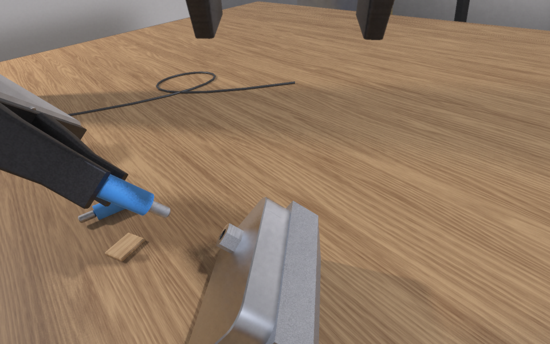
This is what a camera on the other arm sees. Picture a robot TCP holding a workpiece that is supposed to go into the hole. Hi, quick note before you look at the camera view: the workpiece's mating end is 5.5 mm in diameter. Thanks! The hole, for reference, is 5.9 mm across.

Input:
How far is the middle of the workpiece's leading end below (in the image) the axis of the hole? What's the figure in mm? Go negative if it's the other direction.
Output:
3.5

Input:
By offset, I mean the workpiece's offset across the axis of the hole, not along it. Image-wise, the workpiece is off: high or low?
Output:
Low

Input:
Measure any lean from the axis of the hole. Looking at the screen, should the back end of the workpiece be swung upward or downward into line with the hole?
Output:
upward

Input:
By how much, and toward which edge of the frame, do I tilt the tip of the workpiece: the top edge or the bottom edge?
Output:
4° toward the bottom edge
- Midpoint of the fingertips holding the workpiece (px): [107, 190]
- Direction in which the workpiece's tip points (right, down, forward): [0.70, 0.44, 0.57]
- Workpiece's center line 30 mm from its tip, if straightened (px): [108, 181]
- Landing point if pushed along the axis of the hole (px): [218, 240]
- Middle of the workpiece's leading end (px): [168, 213]

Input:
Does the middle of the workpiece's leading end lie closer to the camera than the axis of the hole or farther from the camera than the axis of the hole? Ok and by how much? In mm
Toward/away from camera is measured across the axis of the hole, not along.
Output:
Hard to tell from this view: somewhere between 7.0 mm closer and 5.0 mm farther. I'd look again from closer, or from another side.

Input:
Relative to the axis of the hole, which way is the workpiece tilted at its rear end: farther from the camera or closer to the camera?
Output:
Closer

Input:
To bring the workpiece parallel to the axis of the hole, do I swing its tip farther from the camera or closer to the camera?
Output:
Closer
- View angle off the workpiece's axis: 67°
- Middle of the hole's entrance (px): [222, 234]
